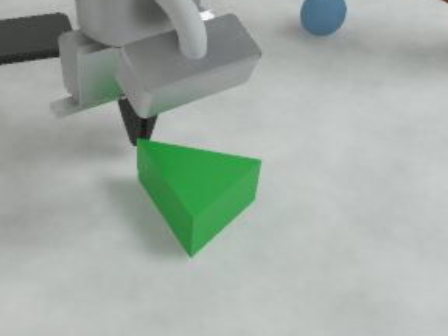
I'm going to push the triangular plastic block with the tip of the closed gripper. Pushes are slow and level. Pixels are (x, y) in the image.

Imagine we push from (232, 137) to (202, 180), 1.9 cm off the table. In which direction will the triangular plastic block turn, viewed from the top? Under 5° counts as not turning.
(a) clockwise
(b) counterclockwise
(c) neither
c
